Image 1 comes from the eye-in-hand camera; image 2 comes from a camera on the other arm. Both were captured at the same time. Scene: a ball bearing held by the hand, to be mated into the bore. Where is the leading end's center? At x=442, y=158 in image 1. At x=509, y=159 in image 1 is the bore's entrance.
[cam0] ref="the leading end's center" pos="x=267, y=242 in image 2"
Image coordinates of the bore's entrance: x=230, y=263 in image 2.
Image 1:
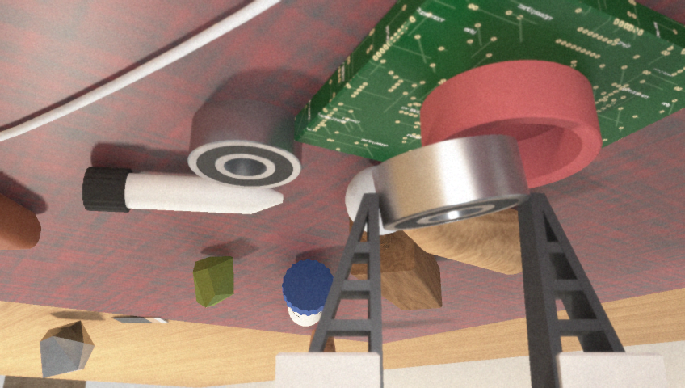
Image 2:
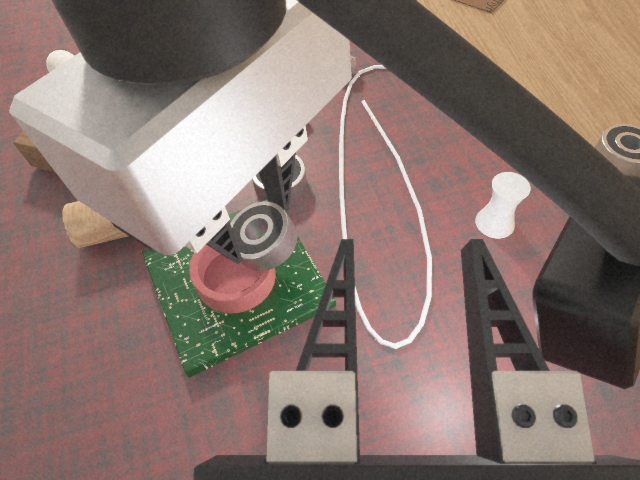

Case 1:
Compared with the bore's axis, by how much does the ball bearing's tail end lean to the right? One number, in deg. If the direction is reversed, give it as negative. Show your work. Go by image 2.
Leading end at x=267, y=242
10 mm back along its center line: x=257, y=230
If it were straight, that would be at x=263, y=228
The difference has a component of 6.5 px to the left
At about 2.42 px/mm, that's 6.5 / 2.42 = 2.7 mm
Its tail end leans asin(2.7 / 10) = 16° that way, so its leading end points to the right
So: -16
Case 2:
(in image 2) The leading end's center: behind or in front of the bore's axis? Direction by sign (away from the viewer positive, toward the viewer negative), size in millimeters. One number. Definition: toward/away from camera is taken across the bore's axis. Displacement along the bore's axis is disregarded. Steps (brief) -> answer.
Image 2: leading end at x=267, y=242, bore at x=230, y=263
Image 1: leading end at x=442, y=158, bore at x=509, y=159
Let g be the gap along the axis, d the offset away from image 2's camera, and s the offset to the right in image 2
s ≈ 17.6 mm
In image 2 it looks 2.9 mm out along the axis: 0.55 g + 0.83 d - 0.06 s = 2.9
In image 1 it looks -1.8 mm out along the axis: 0.91 g + 0.25 d - 0.34 s = -1.8
Solving: g = 4.0 mm, d = 2.1 mm
So: +2.1
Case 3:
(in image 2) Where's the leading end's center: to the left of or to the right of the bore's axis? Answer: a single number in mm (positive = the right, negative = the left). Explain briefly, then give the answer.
Leading end at x=267, y=242, bore at x=230, y=263
Gap along the axis ≈ 4.0 mm
Pushed straight in, it lands at x=268, y=247
Its miss has a component of 40.9 px to the right
Scale that way ≈ 2.32 px/mm
Offset = 40.9 / 2.32 = 17.6 mm
So: +17.6
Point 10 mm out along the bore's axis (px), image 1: x=514, y=204
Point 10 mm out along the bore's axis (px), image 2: x=225, y=250
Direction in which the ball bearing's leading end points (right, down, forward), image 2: [0.32, 0.50, 0.81]
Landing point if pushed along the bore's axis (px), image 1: x=441, y=140
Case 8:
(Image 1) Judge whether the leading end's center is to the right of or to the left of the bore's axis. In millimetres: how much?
Left, 12.9 mm
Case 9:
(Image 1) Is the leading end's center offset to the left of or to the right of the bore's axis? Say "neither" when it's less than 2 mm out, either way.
Left
